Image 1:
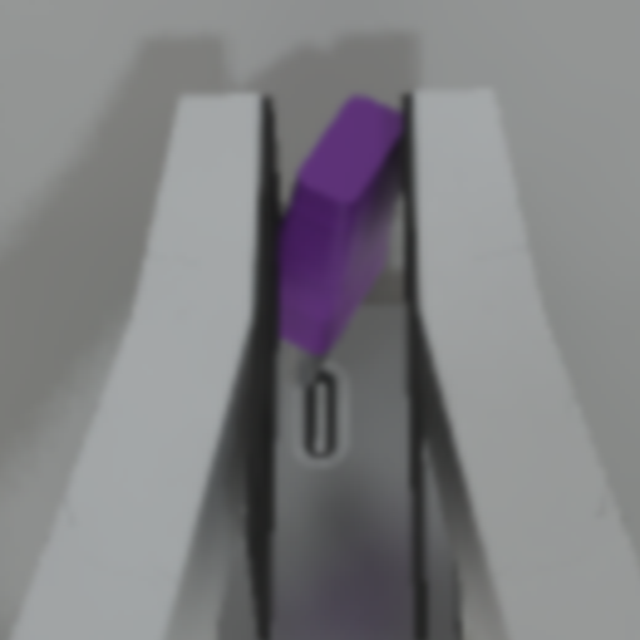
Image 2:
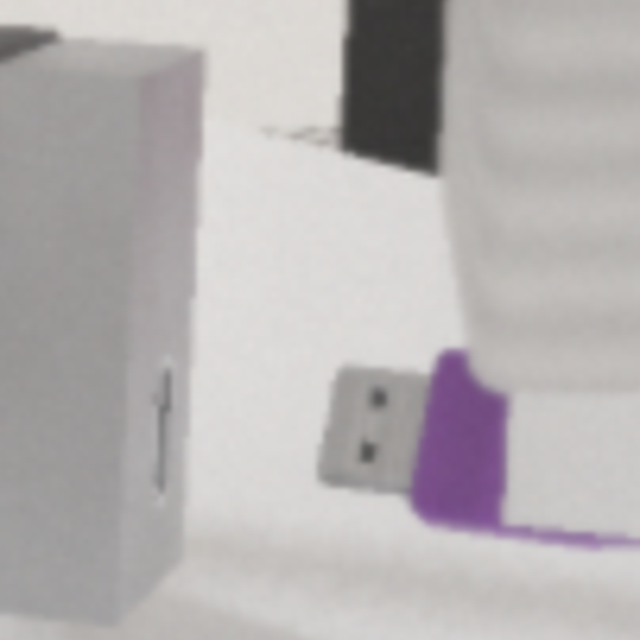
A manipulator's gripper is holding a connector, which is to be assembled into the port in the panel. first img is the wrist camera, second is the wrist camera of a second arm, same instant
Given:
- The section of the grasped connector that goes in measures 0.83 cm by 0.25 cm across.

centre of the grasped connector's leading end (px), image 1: [315, 348]
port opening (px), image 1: [320, 413]
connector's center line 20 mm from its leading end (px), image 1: [345, 184]
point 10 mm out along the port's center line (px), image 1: [315, 341]
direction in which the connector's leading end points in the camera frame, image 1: [-0.11, 0.71, 0.70]
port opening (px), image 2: [163, 431]
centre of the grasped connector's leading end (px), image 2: [330, 423]
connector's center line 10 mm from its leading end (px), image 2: [476, 442]
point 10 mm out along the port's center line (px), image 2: [309, 446]
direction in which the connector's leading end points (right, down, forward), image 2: [-0.92, -0.09, 0.38]
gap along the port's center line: 11 mm
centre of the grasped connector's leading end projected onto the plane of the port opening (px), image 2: [163, 407]
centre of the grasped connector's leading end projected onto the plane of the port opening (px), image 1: [321, 430]
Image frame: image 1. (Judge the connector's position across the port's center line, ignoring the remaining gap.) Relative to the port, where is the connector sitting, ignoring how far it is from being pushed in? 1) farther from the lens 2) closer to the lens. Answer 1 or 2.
2
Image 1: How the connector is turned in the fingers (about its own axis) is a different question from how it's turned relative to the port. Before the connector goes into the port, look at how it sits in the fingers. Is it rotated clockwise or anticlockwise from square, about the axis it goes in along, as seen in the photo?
It's rotated clockwise from square.
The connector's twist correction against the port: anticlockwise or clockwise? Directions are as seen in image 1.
The twist correction is anticlockwise.
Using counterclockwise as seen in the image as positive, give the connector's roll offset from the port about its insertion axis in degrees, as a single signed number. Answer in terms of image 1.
-26
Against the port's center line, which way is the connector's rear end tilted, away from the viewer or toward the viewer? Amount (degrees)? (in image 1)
toward, 1°
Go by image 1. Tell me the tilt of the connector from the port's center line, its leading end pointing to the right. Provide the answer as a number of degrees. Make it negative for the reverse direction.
-8
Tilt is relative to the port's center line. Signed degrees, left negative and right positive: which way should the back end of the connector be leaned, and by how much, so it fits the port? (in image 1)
-8°
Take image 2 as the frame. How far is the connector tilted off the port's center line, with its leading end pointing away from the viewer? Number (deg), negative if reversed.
8
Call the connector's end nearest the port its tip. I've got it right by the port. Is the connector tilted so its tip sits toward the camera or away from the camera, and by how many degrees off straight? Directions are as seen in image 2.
Tip away from the camera, 8°
